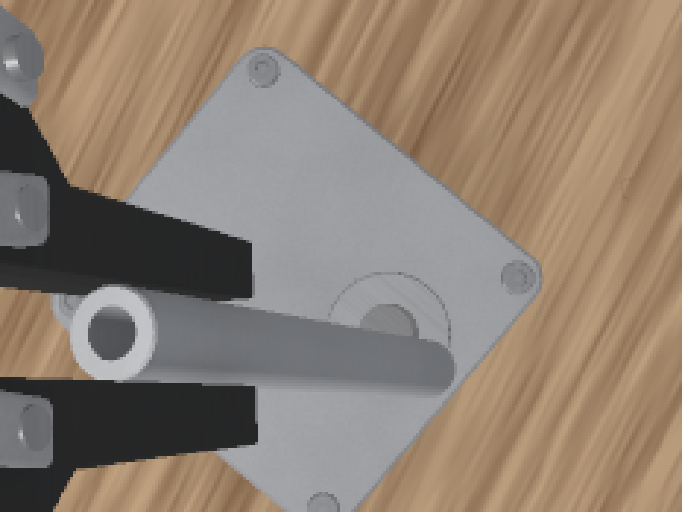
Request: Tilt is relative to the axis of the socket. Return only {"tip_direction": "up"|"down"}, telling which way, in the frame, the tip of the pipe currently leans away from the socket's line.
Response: {"tip_direction": "down"}

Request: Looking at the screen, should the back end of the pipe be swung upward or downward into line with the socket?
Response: downward

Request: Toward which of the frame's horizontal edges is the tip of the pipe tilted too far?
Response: Toward the bottom edge

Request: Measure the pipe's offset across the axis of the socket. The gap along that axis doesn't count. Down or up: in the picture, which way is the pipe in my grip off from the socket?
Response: down

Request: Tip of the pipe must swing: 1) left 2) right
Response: 1

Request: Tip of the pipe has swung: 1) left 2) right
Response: 2

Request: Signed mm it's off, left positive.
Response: -6.9 mm

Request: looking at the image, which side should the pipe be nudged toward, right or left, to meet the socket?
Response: left
